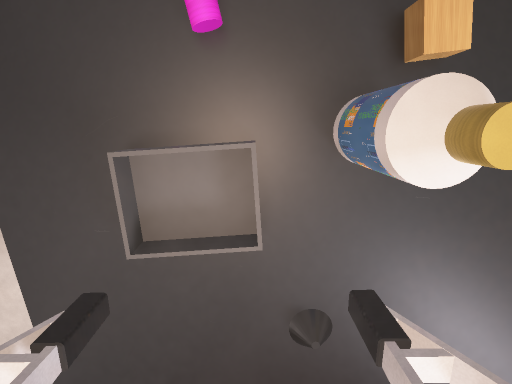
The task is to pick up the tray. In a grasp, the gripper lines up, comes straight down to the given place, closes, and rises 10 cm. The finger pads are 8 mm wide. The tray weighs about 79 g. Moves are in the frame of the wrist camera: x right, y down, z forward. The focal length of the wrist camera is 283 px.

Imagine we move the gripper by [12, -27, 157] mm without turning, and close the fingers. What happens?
It's held firmly, and lifts cleanly.
